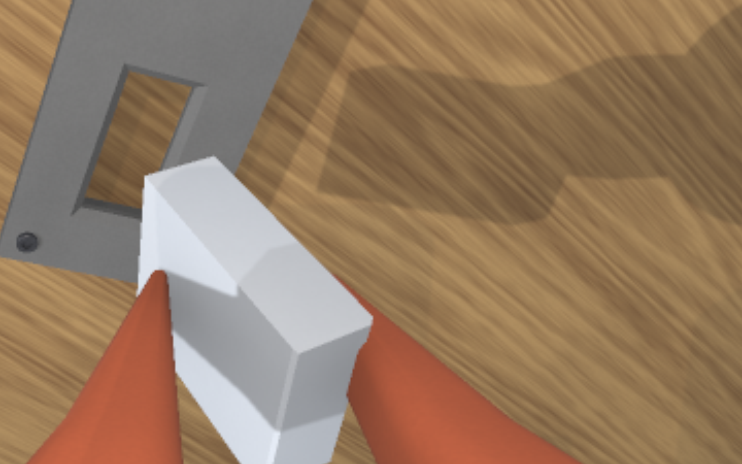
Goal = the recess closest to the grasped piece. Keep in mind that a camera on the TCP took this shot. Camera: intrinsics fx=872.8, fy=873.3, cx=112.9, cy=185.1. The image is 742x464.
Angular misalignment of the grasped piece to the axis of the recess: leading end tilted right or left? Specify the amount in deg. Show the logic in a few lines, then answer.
Leading end at (171, 237)
30 mm back along its center line: (268, 354)
If it were straight, that would be at (204, 353)
The difference has a component of 62.9 px right
At about 6.66 px/mm, that's 62.9 / 6.66 = 9.4 mm
Its back end leans asin(9.4 / 30) = 18° that way, so its leading end points left
Final answer: 18° left
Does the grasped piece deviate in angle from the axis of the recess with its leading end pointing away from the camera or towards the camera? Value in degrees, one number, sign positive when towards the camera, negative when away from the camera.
11
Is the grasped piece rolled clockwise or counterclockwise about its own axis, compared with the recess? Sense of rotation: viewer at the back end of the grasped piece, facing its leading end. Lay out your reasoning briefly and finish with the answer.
Across its leading end, its midline runs from (141, 246) to (200, 227)
Matched to the recess, that would run from (143, 238) to (198, 236)
So it's rolled about 18° counterclockwise
Final answer: counterclockwise
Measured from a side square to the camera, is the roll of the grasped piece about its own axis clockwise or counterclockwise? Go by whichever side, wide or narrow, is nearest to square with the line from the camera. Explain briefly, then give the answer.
Across its leading end, its midline runs from (141, 246) to (200, 227)
Square to the camera, that would run from (145, 258) to (197, 215)
So it's rolled about 32° clockwise
Final answer: clockwise
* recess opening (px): (137, 153)
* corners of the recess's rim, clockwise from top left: (130, 74), (196, 91), (143, 224), (81, 211)
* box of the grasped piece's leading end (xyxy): [137, 157, 208, 309]
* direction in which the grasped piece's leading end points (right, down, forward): [-0.45, -0.56, 0.70]
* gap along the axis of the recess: 30.9 mm
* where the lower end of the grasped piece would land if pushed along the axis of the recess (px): (147, 151)
